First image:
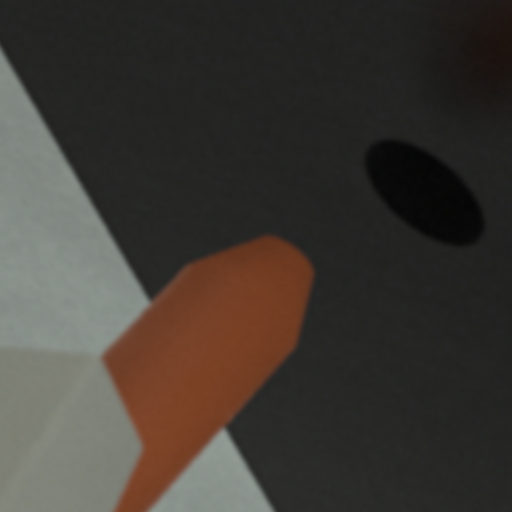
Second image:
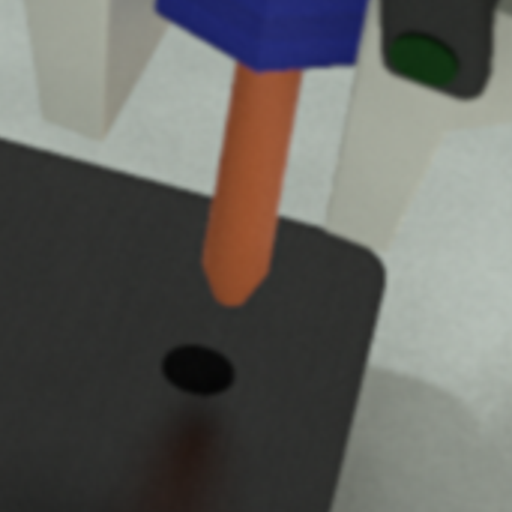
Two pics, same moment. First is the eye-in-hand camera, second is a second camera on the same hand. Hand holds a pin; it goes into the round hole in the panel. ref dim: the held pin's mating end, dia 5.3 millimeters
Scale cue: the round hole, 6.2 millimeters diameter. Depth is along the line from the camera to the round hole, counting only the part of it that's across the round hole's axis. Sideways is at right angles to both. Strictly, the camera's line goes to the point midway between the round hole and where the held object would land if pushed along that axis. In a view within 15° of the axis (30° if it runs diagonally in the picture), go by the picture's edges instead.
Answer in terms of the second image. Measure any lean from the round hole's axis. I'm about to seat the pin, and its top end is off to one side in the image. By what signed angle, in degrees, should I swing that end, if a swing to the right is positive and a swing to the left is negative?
2.8°
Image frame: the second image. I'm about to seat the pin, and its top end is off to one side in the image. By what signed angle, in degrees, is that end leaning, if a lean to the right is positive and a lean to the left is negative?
-2.8°
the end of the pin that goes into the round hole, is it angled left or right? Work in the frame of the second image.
right
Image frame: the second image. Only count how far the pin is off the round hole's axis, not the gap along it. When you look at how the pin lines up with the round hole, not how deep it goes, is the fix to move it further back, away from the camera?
No
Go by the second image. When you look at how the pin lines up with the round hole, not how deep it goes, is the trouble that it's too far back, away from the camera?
Yes
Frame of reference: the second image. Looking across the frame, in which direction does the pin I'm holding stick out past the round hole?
To the right.
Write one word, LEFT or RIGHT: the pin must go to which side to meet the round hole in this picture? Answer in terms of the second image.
LEFT
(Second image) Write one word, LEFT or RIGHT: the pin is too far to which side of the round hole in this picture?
RIGHT
